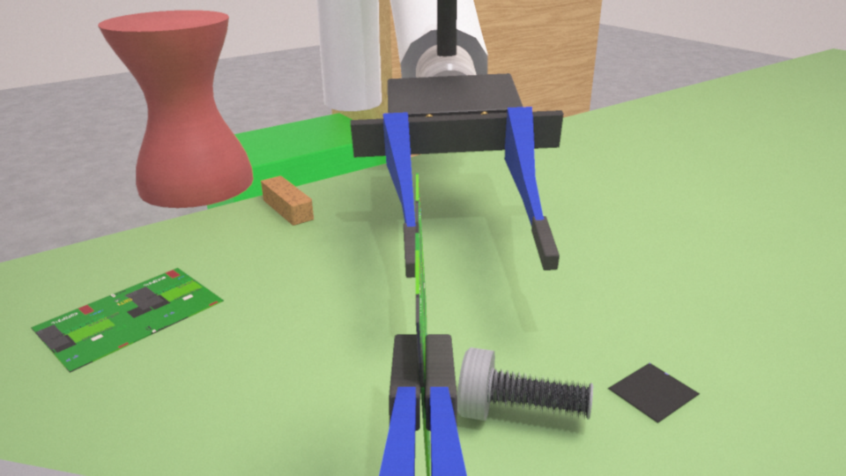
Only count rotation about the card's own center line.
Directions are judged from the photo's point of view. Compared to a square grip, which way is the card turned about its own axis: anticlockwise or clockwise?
Anticlockwise

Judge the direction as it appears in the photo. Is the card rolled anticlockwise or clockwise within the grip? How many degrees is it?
3 degrees anticlockwise

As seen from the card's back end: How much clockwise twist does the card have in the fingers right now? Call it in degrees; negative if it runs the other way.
-3
